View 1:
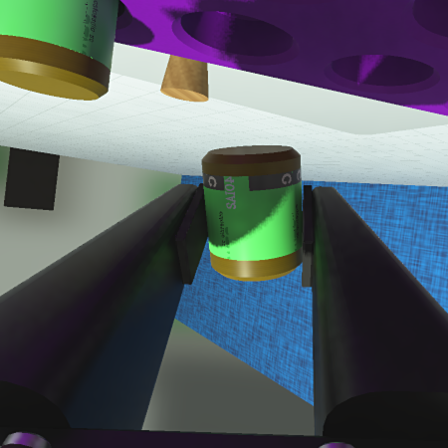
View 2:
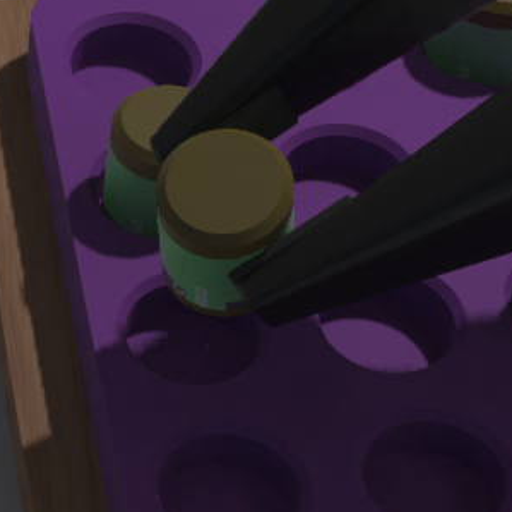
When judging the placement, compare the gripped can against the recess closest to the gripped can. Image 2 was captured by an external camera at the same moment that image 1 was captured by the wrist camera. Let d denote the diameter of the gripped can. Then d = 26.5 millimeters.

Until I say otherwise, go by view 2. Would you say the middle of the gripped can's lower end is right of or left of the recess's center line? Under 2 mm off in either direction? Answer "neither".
Right
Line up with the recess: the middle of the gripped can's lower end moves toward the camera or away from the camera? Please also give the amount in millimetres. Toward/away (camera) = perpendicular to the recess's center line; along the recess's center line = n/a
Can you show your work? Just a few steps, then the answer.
View 2: leading end at (226, 263), recess at (194, 327)
View 1: leading end at (251, 149), recess at (236, 42)
Let g be the gap along the axis, d the offset away from view 2's camera, and s the offset to the right in view 2
s ≈ 4.2 mm
In view 2 it looks 14.0 mm out along the axis: 0.66 g + 0.75 d = 14.0
In view 1 it looks 25.7 mm out along the axis: 0.94 g - 0.15 d - 0.31 s = 25.7
Solving: g = 27.8 mm, d = -5.8 mm
Answer: 5.8 mm away
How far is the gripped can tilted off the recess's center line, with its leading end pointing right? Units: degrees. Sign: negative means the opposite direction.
6
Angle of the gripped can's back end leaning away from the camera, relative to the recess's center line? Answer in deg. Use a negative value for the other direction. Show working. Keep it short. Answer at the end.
Leading end at (226, 263)
30 mm back along its center line: (224, 191)
If it were straight, that would be at (247, 160)
The difference has a component of 29.5 px toward the camera
At about 3.63 px/mm, that's 29.5 / 3.63 = 8.1 mm
Its back end leans asin(8.1 / 30) = 16° that way, so its leading end points away from the camera
Answer: -16
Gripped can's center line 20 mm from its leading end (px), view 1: (255, 221)
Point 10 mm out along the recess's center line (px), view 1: (232, 79)
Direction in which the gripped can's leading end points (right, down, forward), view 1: [-0.04, -0.96, -0.27]
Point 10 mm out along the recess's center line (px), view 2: (199, 296)
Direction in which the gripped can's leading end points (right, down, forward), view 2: [0.19, 0.39, 0.90]
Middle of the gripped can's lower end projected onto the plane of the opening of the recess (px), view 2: (209, 350)
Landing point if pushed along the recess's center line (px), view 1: (263, 45)
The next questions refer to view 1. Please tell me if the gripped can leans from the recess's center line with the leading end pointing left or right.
Left
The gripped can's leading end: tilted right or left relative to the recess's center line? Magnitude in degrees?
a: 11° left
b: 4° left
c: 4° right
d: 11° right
a
